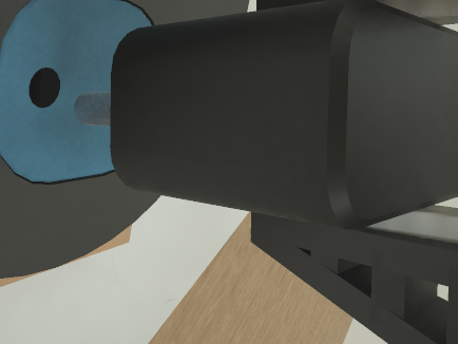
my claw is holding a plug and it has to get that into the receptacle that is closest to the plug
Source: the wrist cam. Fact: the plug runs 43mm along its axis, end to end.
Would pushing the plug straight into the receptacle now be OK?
No. Swing the plug's rear end 8.6° toward the bottom of the picture and 12.9° away from the viewer, pivoting on its tip. Shift the plug 1.3 mm toward the top of the picture and 2.1 mm toward the viewer. Then slide it straight in.
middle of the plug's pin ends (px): (137, 109)
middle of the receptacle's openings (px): (91, 89)
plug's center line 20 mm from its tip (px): (246, 111)
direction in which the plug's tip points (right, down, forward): [-0.71, -0.04, 0.70]
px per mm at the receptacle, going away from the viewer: 4.4
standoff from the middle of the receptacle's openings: 7.8 mm
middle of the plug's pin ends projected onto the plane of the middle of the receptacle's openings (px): (98, 100)
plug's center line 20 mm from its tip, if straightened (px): (259, 140)
